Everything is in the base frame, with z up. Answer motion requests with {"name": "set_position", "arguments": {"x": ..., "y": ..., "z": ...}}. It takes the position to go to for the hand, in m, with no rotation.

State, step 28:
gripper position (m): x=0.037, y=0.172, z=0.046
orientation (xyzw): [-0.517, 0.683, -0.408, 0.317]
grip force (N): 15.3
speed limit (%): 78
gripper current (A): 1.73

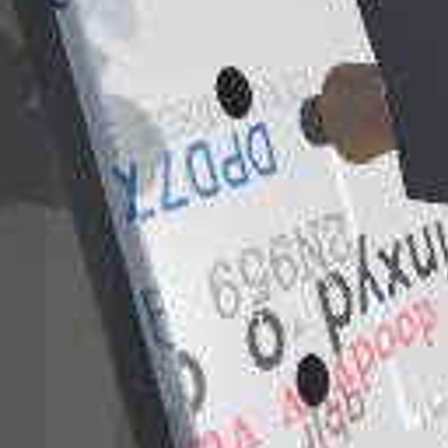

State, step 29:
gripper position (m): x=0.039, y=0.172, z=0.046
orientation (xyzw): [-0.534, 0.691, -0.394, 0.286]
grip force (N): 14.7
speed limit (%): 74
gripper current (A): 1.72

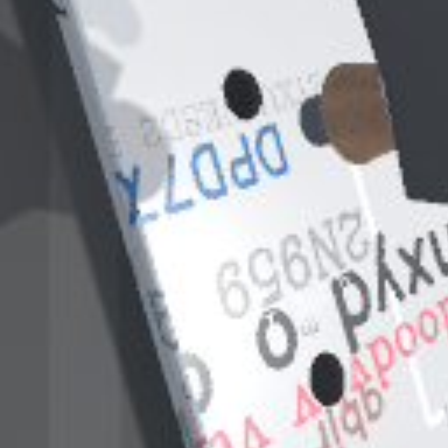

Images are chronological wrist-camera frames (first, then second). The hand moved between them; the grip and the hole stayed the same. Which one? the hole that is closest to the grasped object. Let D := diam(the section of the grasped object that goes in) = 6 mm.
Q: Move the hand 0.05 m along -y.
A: {"name": "set_position", "arguments": {"x": 0.039, "y": 0.122, "z": 0.046}}
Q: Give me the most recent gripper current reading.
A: 1.72 A
